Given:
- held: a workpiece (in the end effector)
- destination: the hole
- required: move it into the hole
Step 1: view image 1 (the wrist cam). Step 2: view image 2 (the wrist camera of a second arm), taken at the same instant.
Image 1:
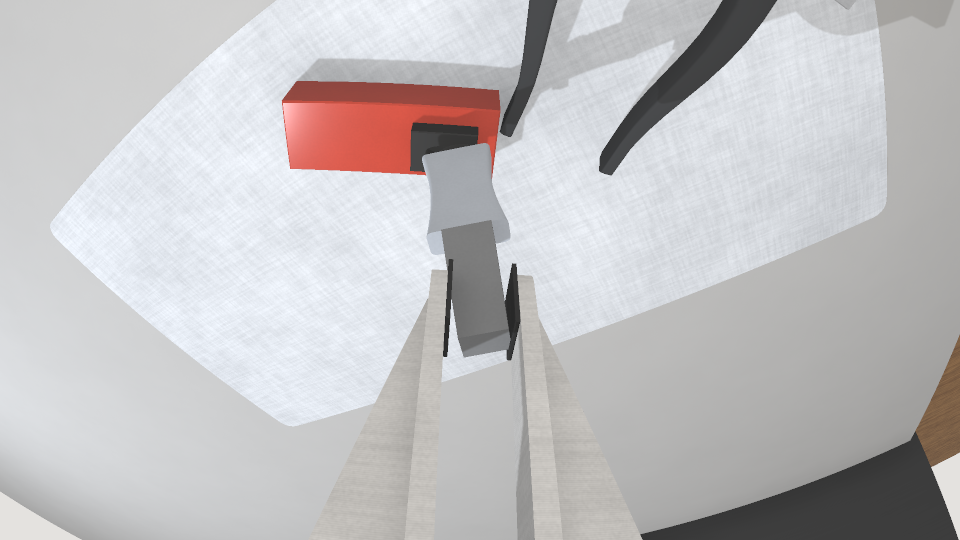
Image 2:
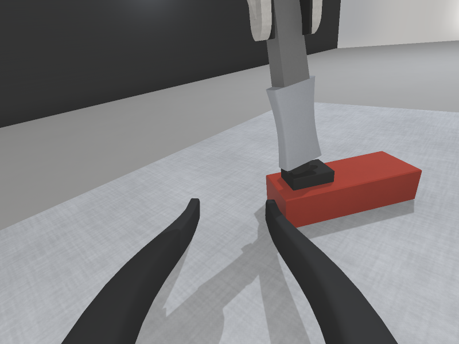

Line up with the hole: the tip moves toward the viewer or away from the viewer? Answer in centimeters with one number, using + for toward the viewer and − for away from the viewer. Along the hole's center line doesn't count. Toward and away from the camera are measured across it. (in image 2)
-0.41
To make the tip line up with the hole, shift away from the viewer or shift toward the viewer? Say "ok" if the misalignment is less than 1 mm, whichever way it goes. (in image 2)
away
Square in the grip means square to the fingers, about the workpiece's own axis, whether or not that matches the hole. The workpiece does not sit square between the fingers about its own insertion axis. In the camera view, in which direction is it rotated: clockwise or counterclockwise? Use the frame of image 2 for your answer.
Counterclockwise
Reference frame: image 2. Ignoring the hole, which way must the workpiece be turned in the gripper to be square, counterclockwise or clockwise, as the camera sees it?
It must be turned clockwise in the gripper.
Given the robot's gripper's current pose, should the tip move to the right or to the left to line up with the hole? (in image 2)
right
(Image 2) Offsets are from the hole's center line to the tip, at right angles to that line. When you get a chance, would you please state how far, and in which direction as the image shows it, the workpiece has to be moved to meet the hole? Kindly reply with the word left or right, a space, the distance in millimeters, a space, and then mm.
right 2.8 mm
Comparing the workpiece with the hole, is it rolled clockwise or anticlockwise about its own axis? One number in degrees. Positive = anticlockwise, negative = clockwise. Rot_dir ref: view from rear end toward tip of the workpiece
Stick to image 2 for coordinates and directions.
14
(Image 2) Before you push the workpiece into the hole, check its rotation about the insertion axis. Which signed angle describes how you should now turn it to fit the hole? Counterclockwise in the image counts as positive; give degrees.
-14°
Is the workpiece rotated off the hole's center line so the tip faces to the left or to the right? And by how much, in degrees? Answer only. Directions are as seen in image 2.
right, 7°
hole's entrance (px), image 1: (443, 153)
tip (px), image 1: (455, 150)
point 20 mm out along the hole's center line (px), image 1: (439, 184)
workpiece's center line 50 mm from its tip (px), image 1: (469, 243)
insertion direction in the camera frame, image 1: [0.00, -0.68, 0.73]
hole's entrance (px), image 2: (306, 168)
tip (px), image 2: (301, 170)
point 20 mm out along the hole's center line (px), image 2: (307, 134)
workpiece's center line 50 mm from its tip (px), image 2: (289, 77)
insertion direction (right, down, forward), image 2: [0.11, 0.88, 0.46]
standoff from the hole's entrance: 0.08 cm
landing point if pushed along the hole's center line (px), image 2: (301, 171)
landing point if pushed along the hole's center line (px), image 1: (455, 149)
